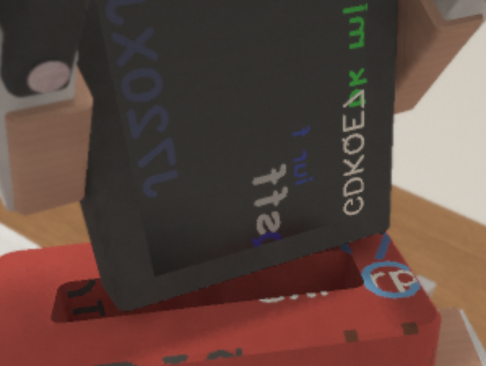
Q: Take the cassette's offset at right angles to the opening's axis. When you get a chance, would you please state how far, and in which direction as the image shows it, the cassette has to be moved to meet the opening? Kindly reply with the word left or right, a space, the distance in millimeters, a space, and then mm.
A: left 8.8 mm
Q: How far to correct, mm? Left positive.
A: 8.8 mm
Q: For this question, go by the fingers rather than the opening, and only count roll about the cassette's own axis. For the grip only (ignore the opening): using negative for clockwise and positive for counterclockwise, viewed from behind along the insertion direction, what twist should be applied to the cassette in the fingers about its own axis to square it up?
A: 5°
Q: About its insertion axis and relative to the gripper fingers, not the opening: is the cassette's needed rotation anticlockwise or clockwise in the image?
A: anticlockwise
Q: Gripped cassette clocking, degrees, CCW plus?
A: -5°
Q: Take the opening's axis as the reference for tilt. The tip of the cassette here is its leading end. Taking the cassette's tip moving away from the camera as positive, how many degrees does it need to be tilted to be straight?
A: 2°
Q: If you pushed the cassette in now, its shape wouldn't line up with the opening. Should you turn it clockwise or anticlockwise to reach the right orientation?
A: Turn it clockwise.
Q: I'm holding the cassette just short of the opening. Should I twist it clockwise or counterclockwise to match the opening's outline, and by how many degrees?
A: Clockwise, 20 degrees.
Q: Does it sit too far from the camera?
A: Yes.
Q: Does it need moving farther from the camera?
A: No.
